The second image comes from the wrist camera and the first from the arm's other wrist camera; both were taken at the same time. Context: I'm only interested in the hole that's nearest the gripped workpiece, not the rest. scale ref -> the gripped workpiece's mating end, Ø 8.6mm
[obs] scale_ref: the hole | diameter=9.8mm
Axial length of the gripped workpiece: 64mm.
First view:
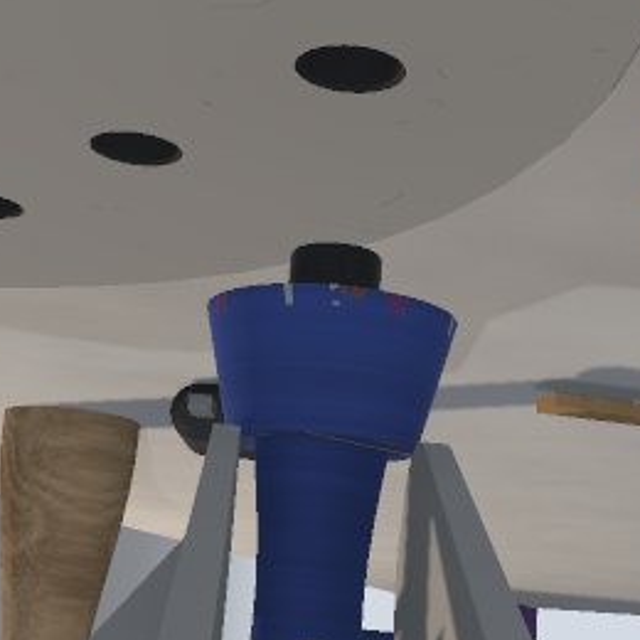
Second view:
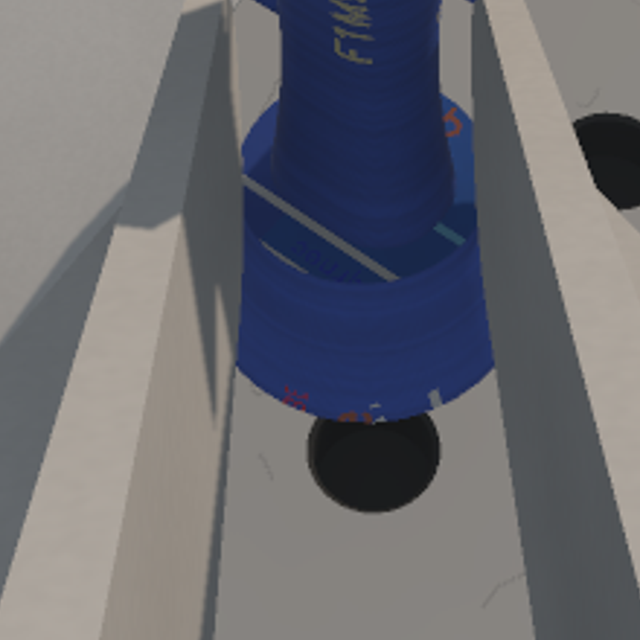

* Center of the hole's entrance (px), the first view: (350, 69)
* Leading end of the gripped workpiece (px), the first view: (336, 255)
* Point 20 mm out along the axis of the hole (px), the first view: (334, 269)
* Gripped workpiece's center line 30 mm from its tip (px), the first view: (310, 581)
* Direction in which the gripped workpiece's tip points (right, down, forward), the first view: [0.08, -0.97, 0.23]
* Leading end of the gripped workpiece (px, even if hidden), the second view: (367, 317)
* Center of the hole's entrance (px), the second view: (373, 448)
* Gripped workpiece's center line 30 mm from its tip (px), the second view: (359, 59)
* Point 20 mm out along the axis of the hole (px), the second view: (369, 315)
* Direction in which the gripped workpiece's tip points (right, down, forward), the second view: [0.02, 0.72, 0.70]
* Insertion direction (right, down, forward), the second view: [0.02, 0.72, 0.70]
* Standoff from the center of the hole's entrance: 18.4 mm
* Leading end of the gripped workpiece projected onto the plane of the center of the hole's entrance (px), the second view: (371, 439)
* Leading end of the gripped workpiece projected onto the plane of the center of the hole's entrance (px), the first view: (351, 73)
